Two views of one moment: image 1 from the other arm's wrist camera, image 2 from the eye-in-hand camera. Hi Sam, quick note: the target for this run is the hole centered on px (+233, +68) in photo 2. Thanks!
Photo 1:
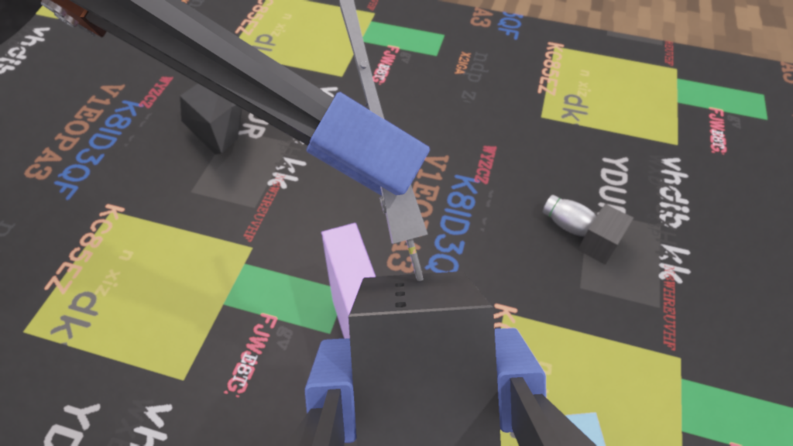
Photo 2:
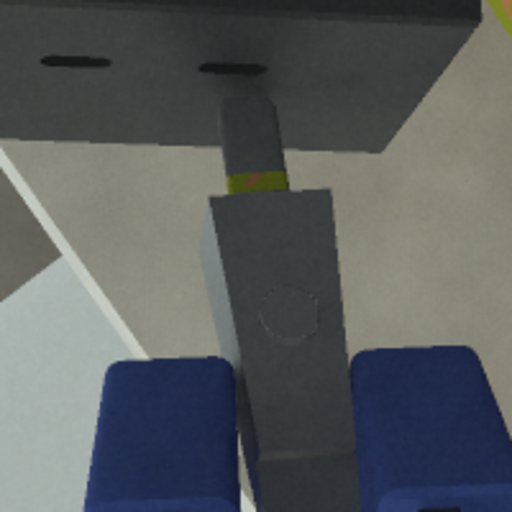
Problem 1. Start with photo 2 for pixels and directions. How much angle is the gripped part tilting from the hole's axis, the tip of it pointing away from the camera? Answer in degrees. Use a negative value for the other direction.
10

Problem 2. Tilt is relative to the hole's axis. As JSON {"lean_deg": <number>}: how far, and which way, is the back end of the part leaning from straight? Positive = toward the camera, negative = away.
{"lean_deg": 10}

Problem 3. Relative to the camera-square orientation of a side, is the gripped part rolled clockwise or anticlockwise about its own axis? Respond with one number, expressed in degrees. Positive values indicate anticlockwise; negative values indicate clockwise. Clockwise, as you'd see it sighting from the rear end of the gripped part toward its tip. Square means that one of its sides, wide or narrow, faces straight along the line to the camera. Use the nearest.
-11

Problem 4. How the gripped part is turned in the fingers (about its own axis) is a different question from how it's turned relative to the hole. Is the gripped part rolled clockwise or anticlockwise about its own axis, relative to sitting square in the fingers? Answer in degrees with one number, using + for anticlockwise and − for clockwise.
-7

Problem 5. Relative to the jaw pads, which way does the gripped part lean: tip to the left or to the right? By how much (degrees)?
left, 5°

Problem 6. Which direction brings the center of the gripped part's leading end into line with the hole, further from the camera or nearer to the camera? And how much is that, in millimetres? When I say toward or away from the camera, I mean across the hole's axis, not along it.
nearer, 5.7 mm

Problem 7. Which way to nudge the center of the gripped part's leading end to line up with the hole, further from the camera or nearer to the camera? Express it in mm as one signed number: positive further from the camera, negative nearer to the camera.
-5.7
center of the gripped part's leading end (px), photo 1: [420, 280]
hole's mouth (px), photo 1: [399, 284]
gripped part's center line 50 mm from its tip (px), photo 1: [371, 98]
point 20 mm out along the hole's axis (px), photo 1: [394, 208]
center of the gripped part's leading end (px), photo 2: [244, 101]
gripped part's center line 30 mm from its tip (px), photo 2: [298, 440]
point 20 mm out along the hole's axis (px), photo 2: [240, 310]
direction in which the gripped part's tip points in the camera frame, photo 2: [-0.12, -0.83, 0.55]
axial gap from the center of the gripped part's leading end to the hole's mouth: 0.6 mm
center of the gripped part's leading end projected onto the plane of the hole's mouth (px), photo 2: [244, 94]
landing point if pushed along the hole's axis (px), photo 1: [420, 282]
